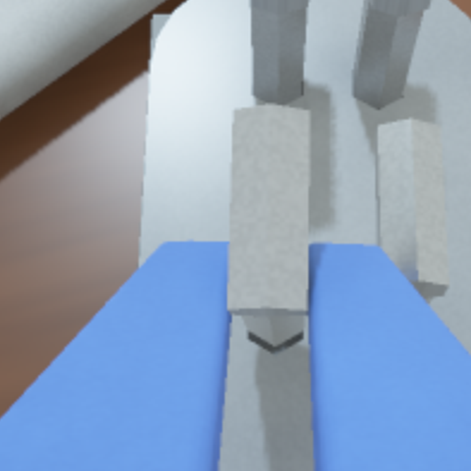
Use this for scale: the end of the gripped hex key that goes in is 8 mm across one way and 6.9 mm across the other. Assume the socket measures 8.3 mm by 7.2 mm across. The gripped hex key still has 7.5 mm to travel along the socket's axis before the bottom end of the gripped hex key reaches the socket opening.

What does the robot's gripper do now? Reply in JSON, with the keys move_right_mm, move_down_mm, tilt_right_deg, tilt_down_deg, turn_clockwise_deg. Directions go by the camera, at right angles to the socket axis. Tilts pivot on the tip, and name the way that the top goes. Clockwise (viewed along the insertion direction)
{"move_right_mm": 0.0, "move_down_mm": -0.7, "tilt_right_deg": 1, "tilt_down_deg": -8, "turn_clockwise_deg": -1}
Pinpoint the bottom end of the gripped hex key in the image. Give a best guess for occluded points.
[276, 314]
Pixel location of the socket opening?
[275, 323]
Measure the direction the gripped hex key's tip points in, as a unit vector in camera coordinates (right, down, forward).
[-0.04, 0.25, 0.97]
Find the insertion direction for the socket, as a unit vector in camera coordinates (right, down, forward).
[-0.06, 0.39, 0.92]
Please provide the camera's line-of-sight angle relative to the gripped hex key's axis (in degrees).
6.0°
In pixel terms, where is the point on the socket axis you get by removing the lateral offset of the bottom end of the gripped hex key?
[275, 308]
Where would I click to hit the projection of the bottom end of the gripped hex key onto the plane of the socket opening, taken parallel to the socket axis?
[275, 328]
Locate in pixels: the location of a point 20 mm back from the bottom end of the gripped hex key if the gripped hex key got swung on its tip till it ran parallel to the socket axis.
[277, 267]
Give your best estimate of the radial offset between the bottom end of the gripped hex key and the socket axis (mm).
1 mm
